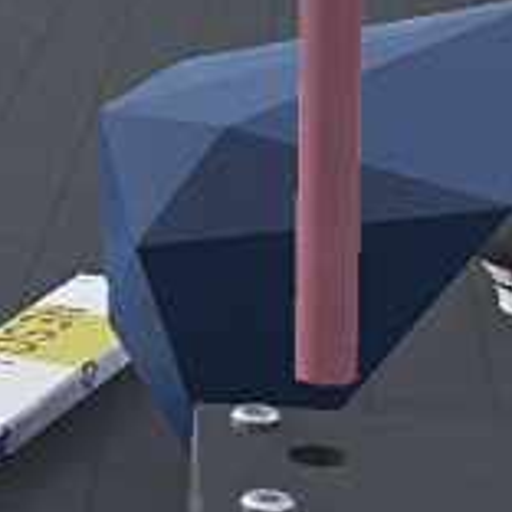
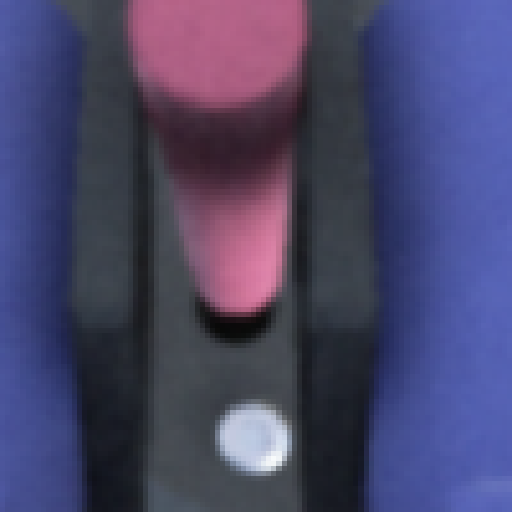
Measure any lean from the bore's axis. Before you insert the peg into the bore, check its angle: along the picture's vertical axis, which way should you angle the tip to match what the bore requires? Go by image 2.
Down
